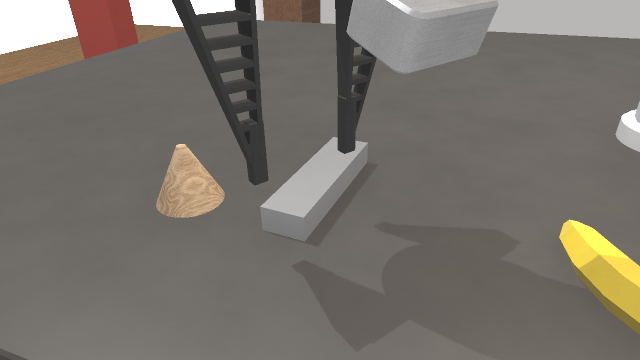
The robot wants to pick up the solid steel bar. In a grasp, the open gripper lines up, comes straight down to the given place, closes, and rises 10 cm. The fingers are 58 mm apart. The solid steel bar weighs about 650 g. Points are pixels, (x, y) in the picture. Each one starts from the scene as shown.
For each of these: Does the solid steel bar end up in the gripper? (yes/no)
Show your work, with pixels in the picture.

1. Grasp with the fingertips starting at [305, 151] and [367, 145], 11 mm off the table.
Way in: clear.
The fingers overlap it by 9 mm from their tips.
They meet a corner or a slope.
That's too steep for friction to hold.
Answer: no

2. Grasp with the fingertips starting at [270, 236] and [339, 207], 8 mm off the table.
Way in: clear.
The fingers overlap it by 11 mm from their tips.
They meet a corner or a slope.
That's too steep for friction to hold.
Answer: no

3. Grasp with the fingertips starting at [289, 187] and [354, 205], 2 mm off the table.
Way in: clear.
The fingers overlap it by 17 mm from their tips.
Width at the pads: 33 mm
Once gripped, the pads press on it about 5° from head-on.
Weight: about 650 g
Center of mass: [321, 181], 10 mm horizontally from the middle of where it's gripped
The pads can hold that.
Answer: yes

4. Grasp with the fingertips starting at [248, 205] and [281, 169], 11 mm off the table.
Way in: clear.
Between the pads: nothing. They close 14 mm to the side of it.
Answer: no

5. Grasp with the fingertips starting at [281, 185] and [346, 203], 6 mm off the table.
Way in: clear.
The fingers overlap it by 14 mm from their tips.
Width at the pads: 33 mm
Once gripped, the pads press on it head-on.
Weight: about 650 g
Center of mass: [321, 181], 15 mm horizontally from the middle of where it's gripped
The pads can hold that.
Answer: yes
